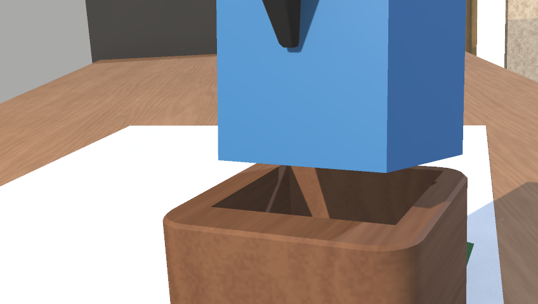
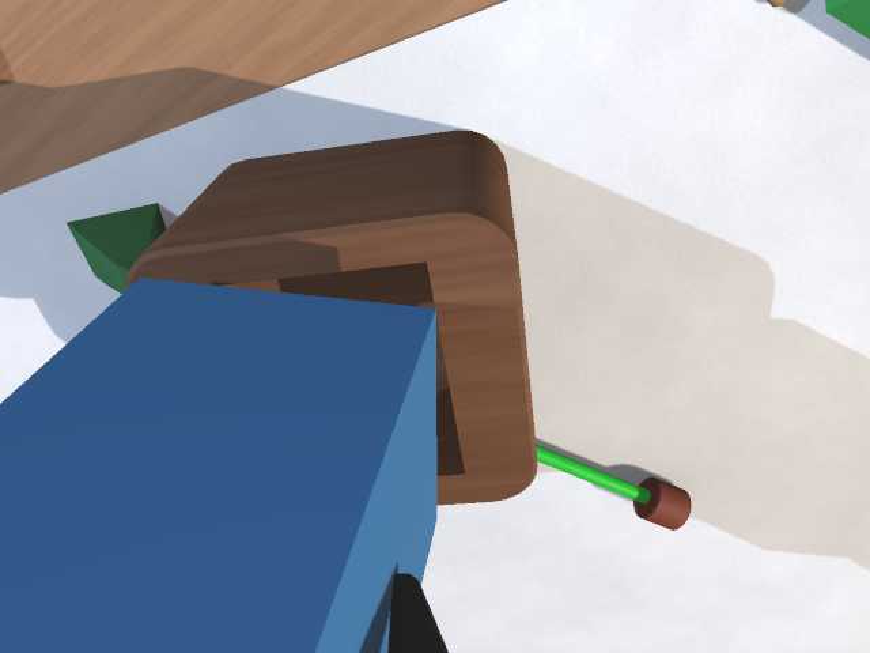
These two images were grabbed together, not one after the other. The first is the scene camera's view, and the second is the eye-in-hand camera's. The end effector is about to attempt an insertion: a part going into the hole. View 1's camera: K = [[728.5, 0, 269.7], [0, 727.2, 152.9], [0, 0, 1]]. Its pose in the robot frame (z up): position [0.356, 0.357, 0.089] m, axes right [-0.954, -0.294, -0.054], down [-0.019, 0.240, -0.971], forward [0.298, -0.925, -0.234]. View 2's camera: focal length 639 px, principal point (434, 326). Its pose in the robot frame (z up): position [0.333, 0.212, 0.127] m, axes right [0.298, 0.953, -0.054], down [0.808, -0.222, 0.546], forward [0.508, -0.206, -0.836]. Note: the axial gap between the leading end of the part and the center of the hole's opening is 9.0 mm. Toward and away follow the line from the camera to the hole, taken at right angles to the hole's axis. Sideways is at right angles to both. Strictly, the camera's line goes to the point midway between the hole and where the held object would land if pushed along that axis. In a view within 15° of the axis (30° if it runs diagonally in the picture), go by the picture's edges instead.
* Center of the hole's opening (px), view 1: (333, 187)
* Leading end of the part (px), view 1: (344, 157)
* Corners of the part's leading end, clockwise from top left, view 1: (218, 160), (314, 146), (462, 154), (386, 173)
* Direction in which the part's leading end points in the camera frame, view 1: [0.00, 0.99, 0.10]
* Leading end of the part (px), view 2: (302, 408)
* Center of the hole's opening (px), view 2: (319, 391)
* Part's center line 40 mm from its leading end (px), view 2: (194, 609)
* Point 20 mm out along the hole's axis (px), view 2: (296, 464)
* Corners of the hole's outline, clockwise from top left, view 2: (148, 293), (426, 261), (465, 474), (238, 490)
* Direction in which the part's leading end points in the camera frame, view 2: [0.19, -0.57, 0.80]
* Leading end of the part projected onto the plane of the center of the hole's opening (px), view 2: (312, 378)
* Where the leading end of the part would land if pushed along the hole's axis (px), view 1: (345, 188)
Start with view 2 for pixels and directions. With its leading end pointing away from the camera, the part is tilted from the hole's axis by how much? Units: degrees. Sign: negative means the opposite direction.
-5
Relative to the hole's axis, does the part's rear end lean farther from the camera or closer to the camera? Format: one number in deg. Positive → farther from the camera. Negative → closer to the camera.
5
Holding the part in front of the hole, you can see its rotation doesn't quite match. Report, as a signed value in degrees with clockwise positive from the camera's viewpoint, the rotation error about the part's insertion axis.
+9 degrees
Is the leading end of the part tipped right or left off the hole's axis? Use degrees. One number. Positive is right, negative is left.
7
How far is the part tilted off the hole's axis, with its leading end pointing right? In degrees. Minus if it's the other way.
7
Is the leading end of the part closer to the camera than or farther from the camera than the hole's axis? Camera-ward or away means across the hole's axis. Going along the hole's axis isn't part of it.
Closer
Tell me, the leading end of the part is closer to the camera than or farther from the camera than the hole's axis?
Closer
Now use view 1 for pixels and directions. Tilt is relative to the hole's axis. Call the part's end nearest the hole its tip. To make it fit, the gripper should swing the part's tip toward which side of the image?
Right
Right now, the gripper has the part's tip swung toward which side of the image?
Left
